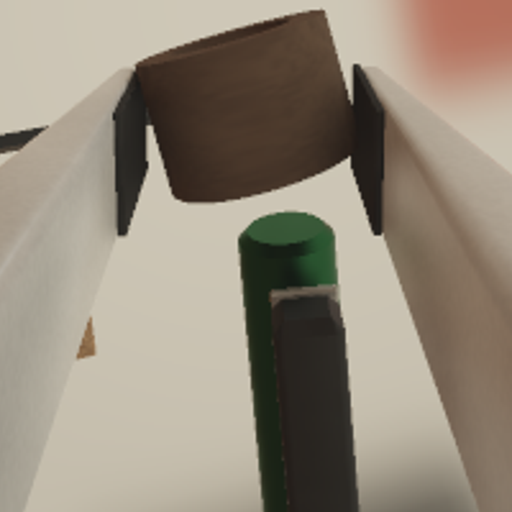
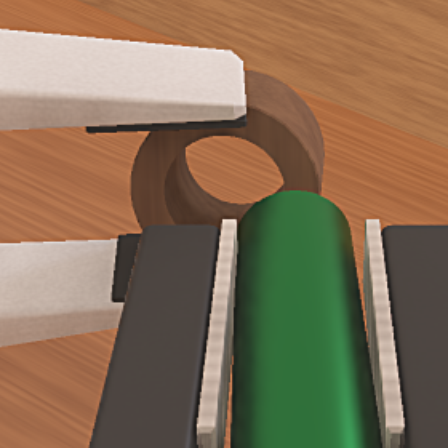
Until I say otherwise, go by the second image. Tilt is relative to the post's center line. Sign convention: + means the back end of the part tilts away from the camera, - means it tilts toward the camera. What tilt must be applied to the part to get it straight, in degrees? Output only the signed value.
-11

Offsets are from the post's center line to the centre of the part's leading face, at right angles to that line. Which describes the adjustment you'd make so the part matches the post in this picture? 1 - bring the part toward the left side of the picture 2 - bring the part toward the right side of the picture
2

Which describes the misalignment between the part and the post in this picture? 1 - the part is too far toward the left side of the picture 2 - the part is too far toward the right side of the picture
1

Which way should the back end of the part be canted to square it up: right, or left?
It should be canted left.

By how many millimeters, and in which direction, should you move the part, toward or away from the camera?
2.3 mm toward the camera
